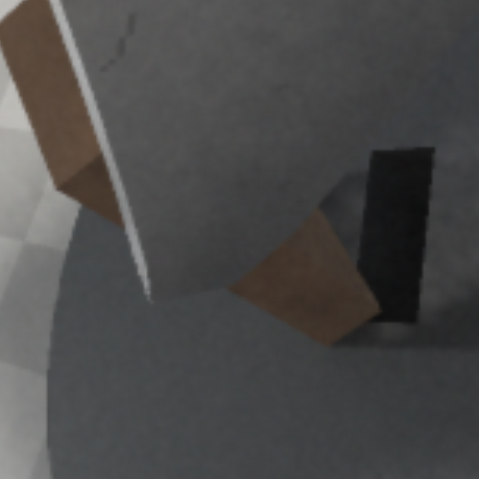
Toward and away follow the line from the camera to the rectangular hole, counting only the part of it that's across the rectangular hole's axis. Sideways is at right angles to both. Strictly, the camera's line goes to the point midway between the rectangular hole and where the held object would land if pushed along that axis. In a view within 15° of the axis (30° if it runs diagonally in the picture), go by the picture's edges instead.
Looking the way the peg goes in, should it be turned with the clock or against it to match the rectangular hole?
With it
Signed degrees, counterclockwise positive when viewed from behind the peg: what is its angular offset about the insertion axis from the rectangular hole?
+36
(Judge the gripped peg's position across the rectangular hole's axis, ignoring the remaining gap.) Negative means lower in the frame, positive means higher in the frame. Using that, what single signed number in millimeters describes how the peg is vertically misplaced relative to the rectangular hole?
-6.2 mm
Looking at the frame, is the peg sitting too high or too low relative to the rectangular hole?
Too low
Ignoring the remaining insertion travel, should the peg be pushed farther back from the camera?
No.
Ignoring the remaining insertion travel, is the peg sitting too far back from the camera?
Yes.
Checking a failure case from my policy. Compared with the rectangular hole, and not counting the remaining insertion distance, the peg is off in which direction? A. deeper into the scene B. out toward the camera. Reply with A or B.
A
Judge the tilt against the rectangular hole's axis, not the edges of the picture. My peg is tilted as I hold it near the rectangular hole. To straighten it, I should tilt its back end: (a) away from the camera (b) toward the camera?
a
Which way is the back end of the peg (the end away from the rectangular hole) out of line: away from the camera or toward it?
Toward it
